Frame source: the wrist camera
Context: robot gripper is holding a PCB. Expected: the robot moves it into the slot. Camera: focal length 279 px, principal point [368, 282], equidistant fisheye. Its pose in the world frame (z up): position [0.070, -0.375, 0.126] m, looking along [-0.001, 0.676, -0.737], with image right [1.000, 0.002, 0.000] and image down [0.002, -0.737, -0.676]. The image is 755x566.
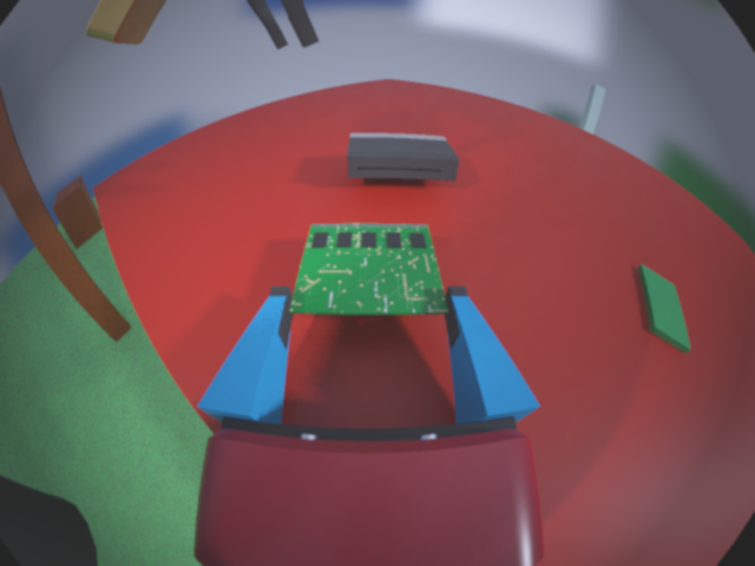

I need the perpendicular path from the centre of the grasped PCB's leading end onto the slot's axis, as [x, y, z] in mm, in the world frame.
[25.6, 0.0, 0.3]
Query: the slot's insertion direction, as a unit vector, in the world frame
[0.00, 1.00, 0.00]
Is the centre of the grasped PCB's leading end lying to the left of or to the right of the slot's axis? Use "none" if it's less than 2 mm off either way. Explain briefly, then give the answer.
Leading end at [369, 224], slot at [399, 169]
Gap along the axis ≈ 83.3 mm
Pushed straight in, it lands at [369, 168]
Its miss has a component of 29.6 px to the left
Scale that way ≈ 1.17 px/mm
Offset = 29.6 / 1.17 = 25.3 mm
Answer: left
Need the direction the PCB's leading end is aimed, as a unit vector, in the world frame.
[0.01, 1.00, 0.00]
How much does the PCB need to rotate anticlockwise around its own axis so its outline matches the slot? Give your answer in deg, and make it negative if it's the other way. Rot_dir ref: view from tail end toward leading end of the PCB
0
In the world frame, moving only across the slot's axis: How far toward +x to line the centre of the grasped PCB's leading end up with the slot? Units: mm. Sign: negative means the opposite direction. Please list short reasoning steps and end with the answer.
Move to the right ≈ 25.4 mm, along [0.99, 0.00, 0.13]
Move further from the camera ≈ 3.0 mm, along [0.13, 0.00, -0.99]
x: 25.4 × 0.99 + 3.0 × 0.13 = 25.5 mm
Answer: 25.5
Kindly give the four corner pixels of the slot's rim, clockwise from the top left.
[357, 167], [439, 169], [439, 172], [357, 169]
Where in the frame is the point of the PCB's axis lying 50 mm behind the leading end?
[368, 285]
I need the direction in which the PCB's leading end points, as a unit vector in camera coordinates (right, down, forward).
[0.01, -0.74, 0.68]
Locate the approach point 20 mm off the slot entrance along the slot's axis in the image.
[401, 179]
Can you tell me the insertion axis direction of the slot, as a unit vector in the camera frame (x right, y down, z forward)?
[0.00, -0.74, 0.68]
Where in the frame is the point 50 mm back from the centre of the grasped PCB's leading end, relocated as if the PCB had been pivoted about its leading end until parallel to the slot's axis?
[369, 285]
